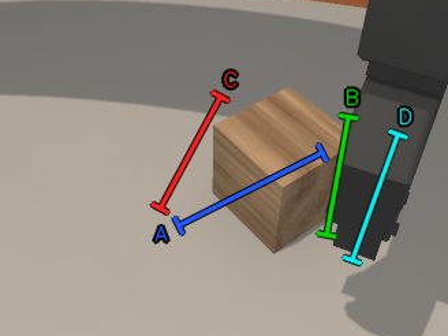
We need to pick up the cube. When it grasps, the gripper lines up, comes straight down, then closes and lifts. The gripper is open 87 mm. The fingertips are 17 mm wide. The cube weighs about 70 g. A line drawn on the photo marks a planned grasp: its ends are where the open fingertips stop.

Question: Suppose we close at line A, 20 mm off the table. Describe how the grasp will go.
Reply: It's held firmly, and lifts cleanly.
